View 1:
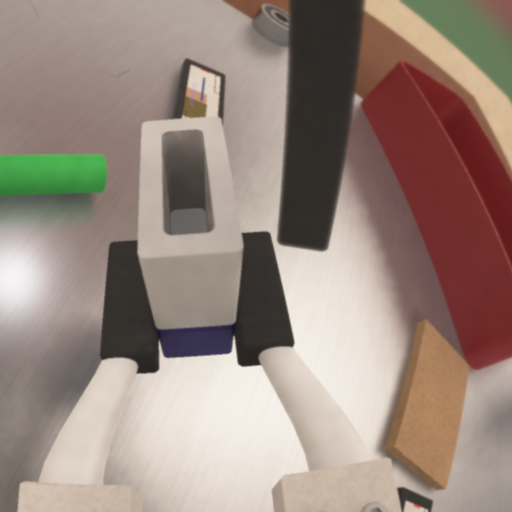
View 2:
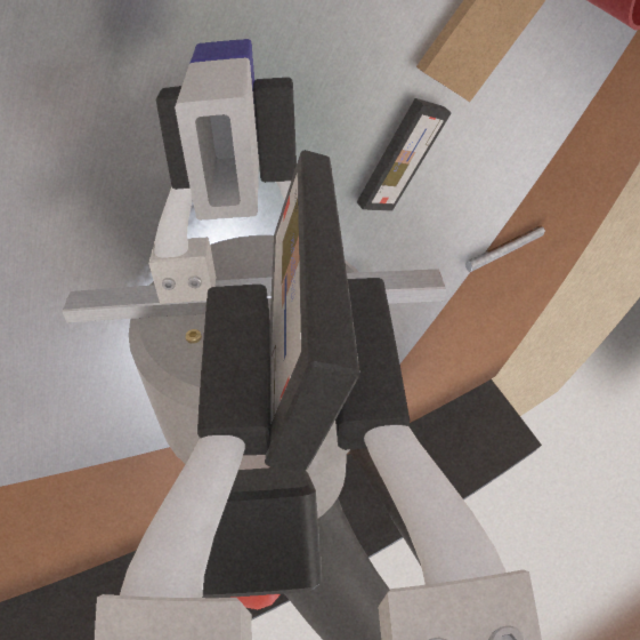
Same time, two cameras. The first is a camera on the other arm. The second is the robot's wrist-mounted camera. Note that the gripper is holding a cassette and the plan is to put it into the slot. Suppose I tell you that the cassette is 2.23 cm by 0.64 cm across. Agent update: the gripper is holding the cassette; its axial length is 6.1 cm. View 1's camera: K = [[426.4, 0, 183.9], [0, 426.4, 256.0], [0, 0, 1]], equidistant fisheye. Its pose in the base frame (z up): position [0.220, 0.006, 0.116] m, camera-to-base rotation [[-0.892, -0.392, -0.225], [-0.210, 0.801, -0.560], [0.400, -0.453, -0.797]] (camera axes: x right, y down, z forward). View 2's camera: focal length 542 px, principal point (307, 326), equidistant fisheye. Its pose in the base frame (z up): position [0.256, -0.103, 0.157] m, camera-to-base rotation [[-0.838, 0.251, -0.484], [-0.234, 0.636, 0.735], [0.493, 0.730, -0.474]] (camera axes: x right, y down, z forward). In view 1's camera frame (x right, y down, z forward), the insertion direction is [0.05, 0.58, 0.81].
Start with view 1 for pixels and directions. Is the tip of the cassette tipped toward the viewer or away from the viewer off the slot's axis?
Toward

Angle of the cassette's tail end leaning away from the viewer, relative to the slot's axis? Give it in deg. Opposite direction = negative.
8

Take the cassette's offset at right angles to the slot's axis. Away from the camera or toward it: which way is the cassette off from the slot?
toward

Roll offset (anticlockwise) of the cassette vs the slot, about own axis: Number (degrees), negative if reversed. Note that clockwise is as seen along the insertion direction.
-19

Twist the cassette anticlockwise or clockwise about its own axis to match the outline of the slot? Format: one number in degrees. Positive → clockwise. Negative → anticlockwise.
-19

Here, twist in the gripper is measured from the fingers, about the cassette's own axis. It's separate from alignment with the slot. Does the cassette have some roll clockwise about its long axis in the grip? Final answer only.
Yes
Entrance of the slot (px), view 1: (185, 175)
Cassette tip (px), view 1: (308, 194)
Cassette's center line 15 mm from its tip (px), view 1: (319, 96)
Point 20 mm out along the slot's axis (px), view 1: (176, 59)
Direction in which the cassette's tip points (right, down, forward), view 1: [0.09, 0.69, 0.72]
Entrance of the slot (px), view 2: (218, 163)
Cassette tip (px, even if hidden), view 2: (300, 197)
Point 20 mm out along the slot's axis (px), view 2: (211, 222)
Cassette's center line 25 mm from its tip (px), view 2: (302, 264)
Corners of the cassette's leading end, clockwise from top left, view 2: (303, 150), (328, 157), (298, 240), (275, 235)
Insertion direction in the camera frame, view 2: [-0.05, -0.76, 0.64]
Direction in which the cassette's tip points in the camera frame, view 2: [-0.02, -0.67, 0.75]
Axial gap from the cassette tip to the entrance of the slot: 3 mm
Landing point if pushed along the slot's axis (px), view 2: (300, 189)
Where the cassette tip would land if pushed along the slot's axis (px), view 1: (305, 208)

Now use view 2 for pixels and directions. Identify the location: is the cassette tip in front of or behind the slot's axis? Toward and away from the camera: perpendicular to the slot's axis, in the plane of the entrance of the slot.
Behind

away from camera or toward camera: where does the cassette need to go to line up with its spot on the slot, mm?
toward camera, 7 mm

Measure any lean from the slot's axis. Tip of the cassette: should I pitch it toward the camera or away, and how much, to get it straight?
Toward, 8°

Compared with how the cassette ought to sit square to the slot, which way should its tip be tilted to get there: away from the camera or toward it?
Toward it
